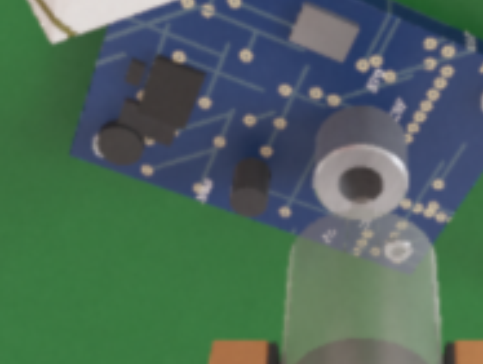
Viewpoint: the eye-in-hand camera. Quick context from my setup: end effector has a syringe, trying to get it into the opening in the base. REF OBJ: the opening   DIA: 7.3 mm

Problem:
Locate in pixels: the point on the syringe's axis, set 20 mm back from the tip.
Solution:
[362, 301]
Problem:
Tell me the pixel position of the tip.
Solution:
[362, 208]
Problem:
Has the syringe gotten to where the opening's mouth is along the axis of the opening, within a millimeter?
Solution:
no
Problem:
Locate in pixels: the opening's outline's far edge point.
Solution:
[360, 203]
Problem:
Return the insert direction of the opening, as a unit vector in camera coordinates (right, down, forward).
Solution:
[0.00, -0.73, 0.69]
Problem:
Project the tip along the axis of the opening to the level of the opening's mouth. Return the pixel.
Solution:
[362, 189]
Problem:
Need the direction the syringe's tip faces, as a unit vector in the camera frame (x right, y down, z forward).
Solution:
[0.00, -0.73, 0.69]
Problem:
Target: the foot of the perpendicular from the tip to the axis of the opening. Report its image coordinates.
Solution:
[360, 204]
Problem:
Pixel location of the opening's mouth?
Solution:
[360, 185]
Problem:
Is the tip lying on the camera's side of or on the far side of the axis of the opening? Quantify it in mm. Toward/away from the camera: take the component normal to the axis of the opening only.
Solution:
0.7 mm to the far side
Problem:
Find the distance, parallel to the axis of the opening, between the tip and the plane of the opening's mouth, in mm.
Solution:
4.6 mm
